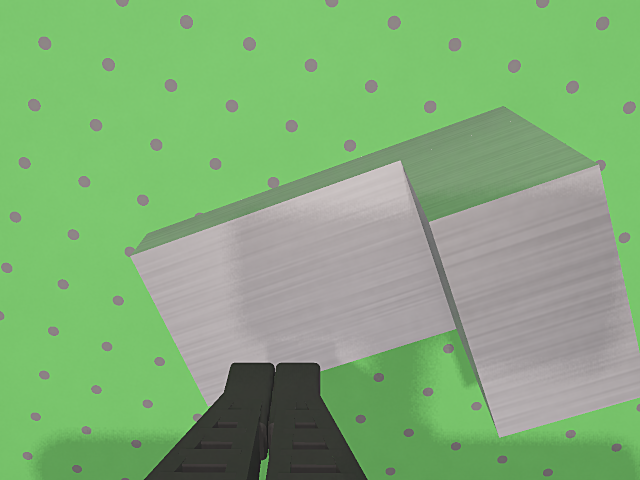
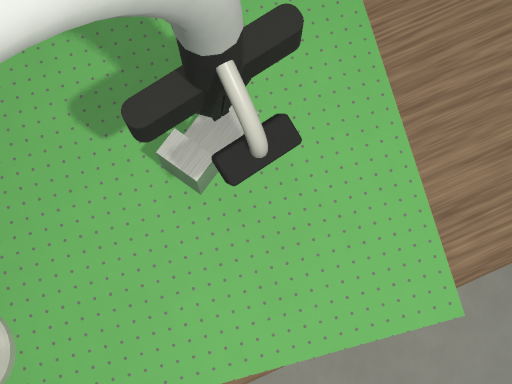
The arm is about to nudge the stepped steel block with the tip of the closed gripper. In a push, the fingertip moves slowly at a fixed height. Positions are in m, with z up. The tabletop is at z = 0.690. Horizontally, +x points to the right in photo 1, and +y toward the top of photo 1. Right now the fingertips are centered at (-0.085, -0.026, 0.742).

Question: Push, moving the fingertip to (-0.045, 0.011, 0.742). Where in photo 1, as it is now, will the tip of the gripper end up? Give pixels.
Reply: (507, 191)

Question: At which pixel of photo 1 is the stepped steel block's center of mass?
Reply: (412, 263)

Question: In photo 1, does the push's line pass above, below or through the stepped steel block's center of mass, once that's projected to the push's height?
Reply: Above it

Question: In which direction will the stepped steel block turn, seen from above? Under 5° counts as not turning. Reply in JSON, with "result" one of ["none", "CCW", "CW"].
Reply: {"result": "CW"}

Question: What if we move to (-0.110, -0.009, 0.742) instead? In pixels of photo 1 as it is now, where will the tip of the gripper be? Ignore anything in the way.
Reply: (130, 295)

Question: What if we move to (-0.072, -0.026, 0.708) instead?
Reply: (341, 297)

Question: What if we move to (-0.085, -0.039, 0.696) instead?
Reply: (289, 321)

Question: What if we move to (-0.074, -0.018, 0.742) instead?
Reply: (334, 338)
